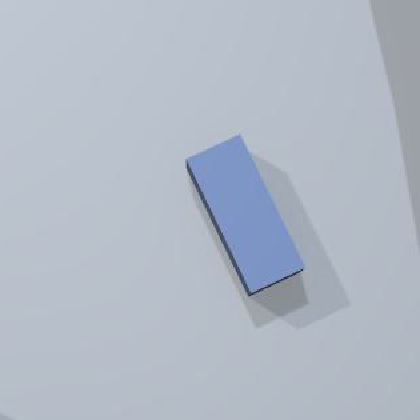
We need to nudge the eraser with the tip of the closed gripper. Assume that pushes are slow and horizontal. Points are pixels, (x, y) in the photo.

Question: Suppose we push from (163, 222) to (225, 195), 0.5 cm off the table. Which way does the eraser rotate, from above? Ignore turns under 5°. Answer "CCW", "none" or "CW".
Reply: CW

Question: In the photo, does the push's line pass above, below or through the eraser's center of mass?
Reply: Above it

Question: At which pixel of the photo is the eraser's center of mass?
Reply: (244, 216)
